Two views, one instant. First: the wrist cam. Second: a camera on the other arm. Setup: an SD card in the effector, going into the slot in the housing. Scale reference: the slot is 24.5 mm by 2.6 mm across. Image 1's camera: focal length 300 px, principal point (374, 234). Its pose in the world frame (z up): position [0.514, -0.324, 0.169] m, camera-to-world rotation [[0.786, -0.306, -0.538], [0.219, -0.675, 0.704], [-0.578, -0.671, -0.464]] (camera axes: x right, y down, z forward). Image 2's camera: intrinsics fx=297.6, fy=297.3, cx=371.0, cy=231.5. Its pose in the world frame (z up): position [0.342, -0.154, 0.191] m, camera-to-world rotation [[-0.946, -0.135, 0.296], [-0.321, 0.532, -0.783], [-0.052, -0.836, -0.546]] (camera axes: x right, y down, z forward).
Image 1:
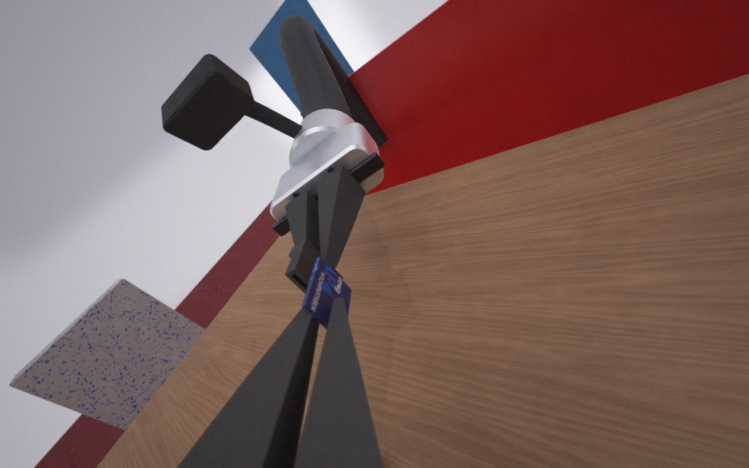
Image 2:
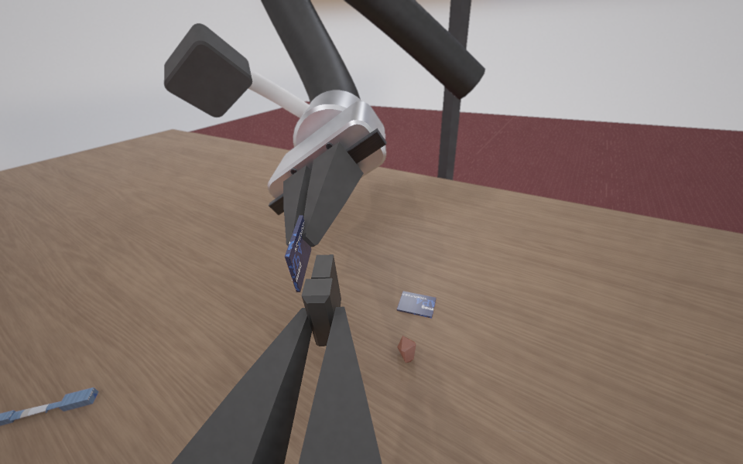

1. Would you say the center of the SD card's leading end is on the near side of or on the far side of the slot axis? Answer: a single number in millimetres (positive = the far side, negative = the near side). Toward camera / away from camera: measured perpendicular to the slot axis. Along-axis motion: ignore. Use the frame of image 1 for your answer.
-14.3
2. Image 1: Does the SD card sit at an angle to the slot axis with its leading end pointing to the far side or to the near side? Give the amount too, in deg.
0.0 degrees
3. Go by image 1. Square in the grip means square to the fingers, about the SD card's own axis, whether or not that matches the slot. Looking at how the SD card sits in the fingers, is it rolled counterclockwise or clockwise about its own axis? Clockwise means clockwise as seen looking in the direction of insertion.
counterclockwise
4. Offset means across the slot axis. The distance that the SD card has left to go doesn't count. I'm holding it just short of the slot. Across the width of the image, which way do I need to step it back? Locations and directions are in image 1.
To the left.
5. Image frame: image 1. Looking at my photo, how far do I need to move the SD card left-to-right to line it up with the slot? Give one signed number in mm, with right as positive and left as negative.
-9.7 mm
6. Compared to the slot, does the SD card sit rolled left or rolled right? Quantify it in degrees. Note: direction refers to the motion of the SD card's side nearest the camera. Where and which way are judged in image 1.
right, 0.6 degrees
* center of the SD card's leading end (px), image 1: (334, 274)
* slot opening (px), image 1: (309, 290)
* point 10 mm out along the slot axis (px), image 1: (305, 304)
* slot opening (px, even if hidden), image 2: (329, 277)
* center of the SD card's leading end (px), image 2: (292, 275)
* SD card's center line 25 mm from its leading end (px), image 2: (303, 241)
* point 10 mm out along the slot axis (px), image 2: (332, 262)
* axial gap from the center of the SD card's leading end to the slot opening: 0.8 mm
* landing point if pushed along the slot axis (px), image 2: (292, 276)
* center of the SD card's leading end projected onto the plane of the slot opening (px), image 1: (335, 273)
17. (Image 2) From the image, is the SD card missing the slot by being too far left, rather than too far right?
Yes
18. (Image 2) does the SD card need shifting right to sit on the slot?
yes
